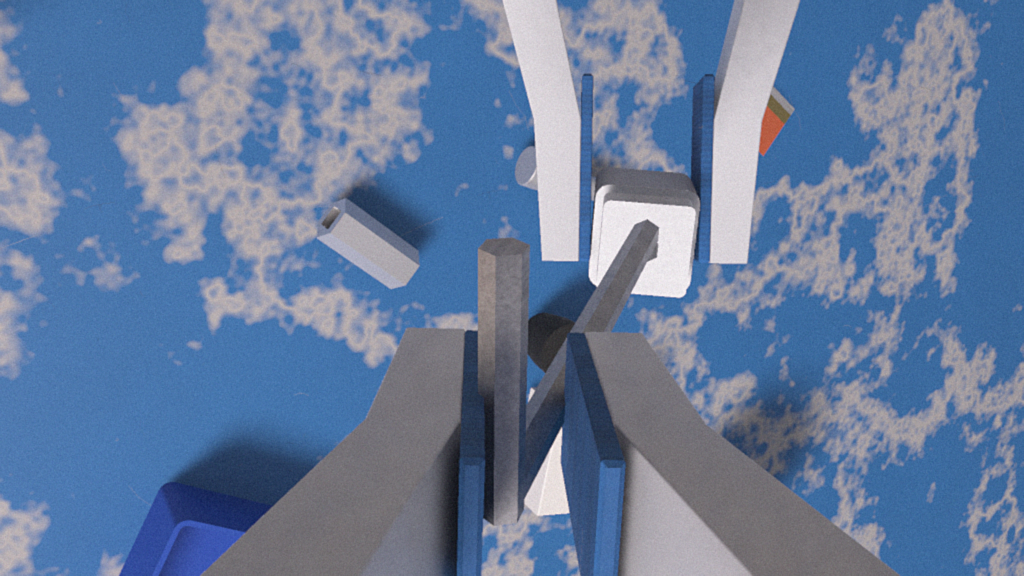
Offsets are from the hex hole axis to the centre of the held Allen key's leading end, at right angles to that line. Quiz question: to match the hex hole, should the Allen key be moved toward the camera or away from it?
Away from it

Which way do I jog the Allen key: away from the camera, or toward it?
away

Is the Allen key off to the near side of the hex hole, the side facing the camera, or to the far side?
near

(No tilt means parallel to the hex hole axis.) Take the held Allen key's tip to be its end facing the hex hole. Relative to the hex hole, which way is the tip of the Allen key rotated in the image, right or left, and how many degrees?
Right, 14 degrees

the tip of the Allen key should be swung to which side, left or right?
left

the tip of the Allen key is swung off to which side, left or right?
right

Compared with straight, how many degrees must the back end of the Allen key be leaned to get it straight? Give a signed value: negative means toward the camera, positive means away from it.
-3°

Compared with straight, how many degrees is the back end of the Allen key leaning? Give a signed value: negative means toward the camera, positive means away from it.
+3°
